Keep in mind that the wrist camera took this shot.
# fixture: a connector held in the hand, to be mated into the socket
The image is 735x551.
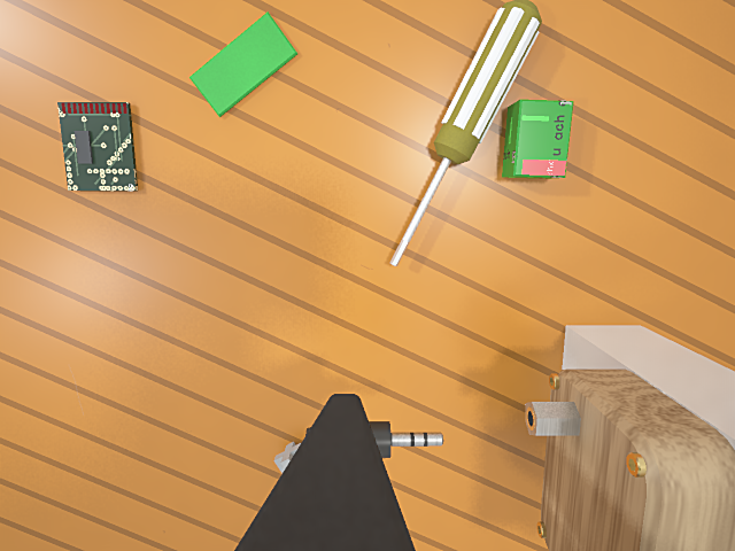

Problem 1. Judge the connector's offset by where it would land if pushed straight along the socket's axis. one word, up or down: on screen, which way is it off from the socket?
down
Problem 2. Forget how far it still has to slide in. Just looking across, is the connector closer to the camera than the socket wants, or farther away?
closer
